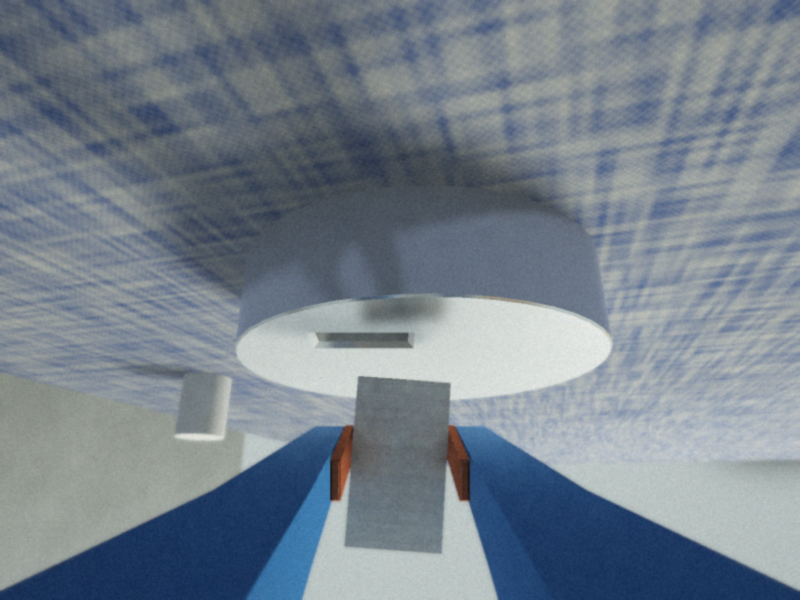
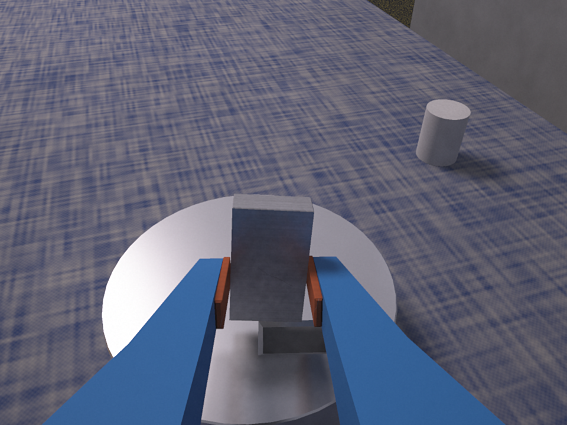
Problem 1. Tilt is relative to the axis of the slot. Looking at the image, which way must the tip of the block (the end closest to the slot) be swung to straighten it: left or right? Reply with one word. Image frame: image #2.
right

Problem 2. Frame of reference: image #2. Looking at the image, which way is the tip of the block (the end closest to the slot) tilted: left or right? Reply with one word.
left

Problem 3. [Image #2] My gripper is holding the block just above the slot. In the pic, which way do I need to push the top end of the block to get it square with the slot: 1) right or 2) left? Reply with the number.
2

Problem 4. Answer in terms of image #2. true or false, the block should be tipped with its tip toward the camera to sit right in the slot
false

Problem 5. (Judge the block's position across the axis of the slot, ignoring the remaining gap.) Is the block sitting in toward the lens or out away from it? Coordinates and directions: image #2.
out

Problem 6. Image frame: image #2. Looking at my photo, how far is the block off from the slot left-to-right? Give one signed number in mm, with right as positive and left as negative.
-10.5 mm

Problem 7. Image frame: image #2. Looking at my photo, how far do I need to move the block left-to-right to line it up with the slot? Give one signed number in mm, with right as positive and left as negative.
+10.5 mm

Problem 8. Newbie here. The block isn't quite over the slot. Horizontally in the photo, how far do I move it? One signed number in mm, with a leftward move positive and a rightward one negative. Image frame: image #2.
-10.5 mm
